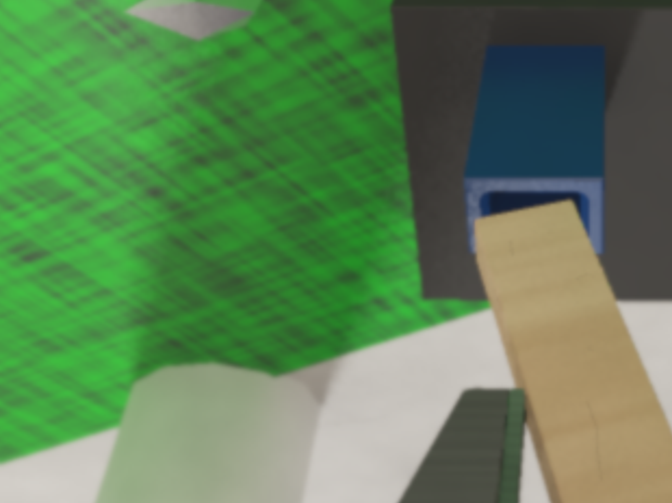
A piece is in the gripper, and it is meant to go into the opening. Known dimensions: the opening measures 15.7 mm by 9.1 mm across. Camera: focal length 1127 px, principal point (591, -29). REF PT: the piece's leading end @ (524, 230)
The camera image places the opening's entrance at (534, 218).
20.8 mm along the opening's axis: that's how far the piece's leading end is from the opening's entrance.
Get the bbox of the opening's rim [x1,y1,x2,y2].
[487, 197, 581, 238]
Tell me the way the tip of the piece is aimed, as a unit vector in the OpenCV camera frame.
[-0.29, -0.45, 0.85]
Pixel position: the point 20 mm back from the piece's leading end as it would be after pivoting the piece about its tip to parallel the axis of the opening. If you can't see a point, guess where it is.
(514, 336)
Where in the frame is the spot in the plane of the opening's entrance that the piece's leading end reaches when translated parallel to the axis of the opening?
(533, 141)
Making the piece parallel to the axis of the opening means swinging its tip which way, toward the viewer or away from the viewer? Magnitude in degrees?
3° toward
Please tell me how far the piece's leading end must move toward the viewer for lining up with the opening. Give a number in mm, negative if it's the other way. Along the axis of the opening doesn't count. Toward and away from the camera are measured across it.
-16
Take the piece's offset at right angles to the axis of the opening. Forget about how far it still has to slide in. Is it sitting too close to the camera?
Yes
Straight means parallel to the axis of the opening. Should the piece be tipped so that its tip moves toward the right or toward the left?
Its tip should move toward the right.
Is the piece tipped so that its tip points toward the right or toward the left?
Its tip points toward the left.
